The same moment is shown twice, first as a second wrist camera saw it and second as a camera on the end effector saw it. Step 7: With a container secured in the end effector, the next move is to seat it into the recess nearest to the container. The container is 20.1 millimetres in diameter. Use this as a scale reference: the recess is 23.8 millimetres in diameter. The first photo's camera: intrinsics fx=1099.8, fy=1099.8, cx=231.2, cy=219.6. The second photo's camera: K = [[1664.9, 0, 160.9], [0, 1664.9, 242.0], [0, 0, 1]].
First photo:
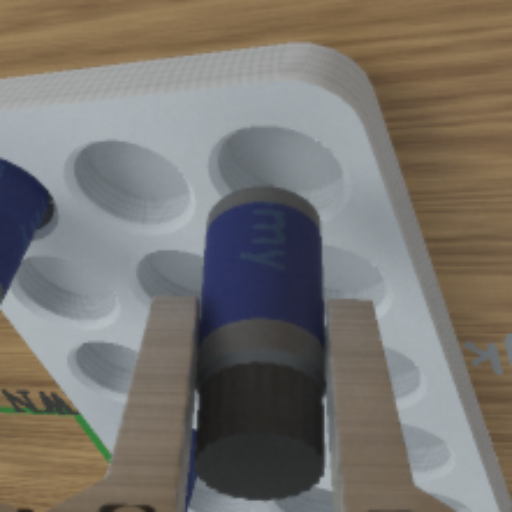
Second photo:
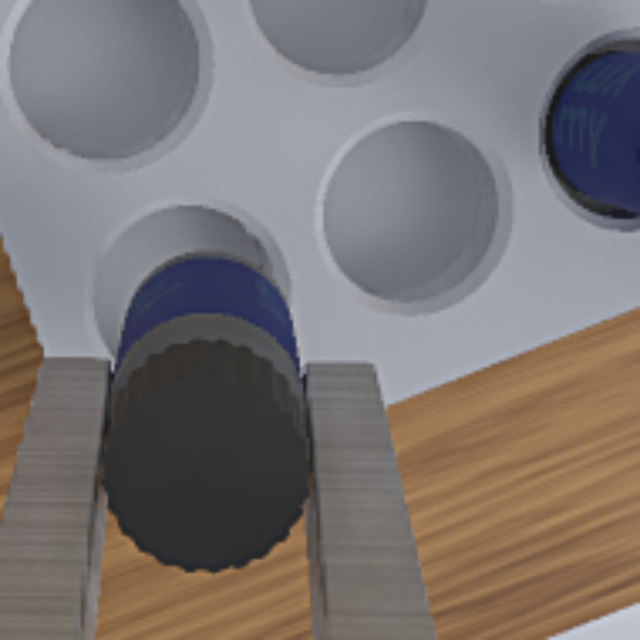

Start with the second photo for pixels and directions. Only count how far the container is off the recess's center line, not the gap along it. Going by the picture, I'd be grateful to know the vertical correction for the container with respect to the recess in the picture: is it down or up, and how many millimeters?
Up, 1.2 mm
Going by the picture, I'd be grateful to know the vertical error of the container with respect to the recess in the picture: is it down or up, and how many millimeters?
Down, 1.2 mm
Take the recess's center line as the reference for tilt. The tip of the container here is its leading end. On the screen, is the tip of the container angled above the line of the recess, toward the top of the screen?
Yes
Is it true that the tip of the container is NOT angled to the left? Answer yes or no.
yes
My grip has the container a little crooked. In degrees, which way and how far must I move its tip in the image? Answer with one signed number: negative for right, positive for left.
12.3°
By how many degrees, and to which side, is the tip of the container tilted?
12.3° to the right
